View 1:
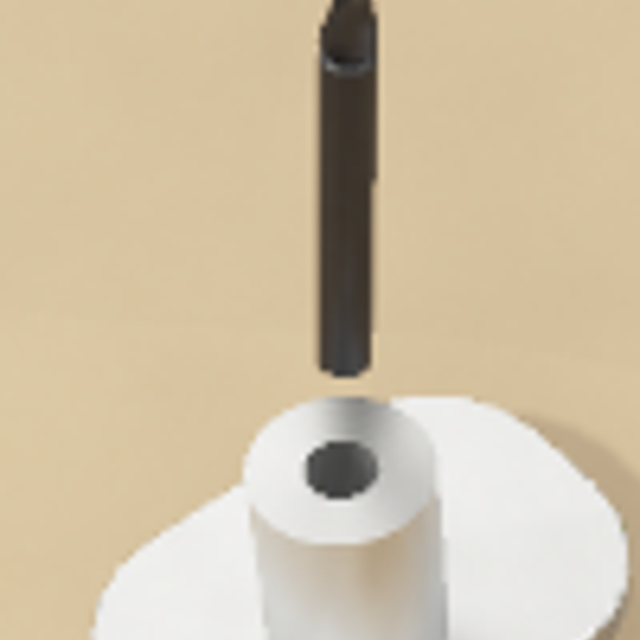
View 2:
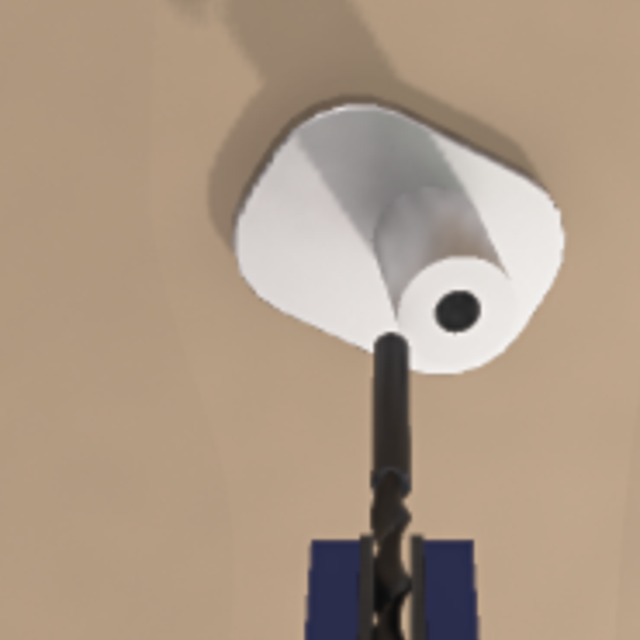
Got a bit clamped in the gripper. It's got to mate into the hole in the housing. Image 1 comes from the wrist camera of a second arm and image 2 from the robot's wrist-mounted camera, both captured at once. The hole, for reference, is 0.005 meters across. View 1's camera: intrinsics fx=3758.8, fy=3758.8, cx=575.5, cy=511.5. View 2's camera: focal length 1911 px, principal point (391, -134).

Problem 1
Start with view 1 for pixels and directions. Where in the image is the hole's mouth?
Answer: (341, 469)
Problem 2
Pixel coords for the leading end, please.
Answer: (343, 364)
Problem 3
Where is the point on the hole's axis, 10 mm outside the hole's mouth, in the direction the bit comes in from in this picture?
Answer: (330, 367)
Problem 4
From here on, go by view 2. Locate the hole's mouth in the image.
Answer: (457, 311)
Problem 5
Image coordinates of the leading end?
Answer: (391, 346)
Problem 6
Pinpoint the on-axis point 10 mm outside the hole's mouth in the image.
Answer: (477, 362)
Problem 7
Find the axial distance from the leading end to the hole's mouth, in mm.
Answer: 2
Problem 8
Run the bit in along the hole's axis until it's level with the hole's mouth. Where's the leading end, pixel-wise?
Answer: (388, 338)
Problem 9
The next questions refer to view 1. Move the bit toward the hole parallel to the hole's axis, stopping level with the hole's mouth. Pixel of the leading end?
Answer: (345, 381)
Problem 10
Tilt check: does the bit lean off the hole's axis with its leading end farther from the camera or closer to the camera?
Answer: closer
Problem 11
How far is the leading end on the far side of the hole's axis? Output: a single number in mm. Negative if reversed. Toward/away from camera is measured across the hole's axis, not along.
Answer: 8
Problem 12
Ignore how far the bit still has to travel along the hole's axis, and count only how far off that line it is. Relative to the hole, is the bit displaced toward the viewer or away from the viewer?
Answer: Away from the viewer
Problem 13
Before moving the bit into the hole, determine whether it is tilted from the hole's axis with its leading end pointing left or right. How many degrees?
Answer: 5.0° left
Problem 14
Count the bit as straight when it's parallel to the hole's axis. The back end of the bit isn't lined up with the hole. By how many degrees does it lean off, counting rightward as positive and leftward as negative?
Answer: +5.0°
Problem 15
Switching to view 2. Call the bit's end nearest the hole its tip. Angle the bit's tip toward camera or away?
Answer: toward
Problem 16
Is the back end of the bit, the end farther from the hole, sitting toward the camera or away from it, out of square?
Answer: Toward the camera
